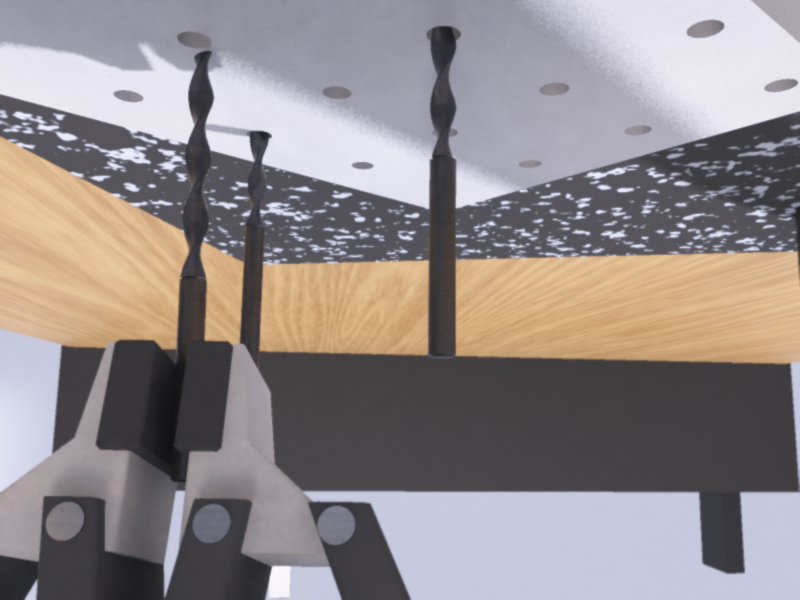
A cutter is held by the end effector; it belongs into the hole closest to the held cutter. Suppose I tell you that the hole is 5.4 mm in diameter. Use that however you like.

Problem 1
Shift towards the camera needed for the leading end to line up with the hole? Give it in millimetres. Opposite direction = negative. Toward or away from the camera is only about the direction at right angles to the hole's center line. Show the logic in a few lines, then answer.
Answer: Leading end at [202, 55], hole at [194, 40]
Gap along the axis ≈ 1.7 mm
Pushed straight in, it lands at [203, 45]
Its miss has a component of 3.9 px further from the camera
Scale that way ≈ 2.99 px/mm
Offset = 3.9 / 2.99 = 1.3 mm
Answer: 1.3
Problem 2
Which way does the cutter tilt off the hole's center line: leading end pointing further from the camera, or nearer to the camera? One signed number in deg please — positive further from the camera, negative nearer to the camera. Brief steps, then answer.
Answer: If it were straight, the cutter would be seen about 64° from end-on
It's seen about 62° from end-on
Its tail end leans 64 - 62 = 2° nearer to the camera, so its leading end points further from the camera
Answer: 2
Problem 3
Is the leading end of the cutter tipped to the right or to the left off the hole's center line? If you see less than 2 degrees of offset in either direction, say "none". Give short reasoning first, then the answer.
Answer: Leading end at [202, 55]
50 mm back along its center line: [189, 363]
If it were straight, that would be at [184, 364]
The difference has a component of 5.5 px to the right
At about 6.93 px/mm, that's 5.5 / 6.93 = 0.8 mm
Its tail end leans asin(0.8 / 50) = 1° that way, so its leading end points to the left
Answer: none
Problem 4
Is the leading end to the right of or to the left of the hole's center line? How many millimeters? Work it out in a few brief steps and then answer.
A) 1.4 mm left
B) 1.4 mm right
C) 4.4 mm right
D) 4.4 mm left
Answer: Leading end at [202, 55], hole at [194, 40]
Gap along the axis ≈ 1.7 mm
Pushed straight in, it lands at [203, 45]
Its miss has a component of 9.4 px to the right
Scale that way ≈ 6.51 px/mm
Offset = 9.4 / 6.51 = 1.4 mm
Answer: B
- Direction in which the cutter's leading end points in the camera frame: [-0.01, -0.98, 0.18]
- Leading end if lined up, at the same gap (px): [193, 50]
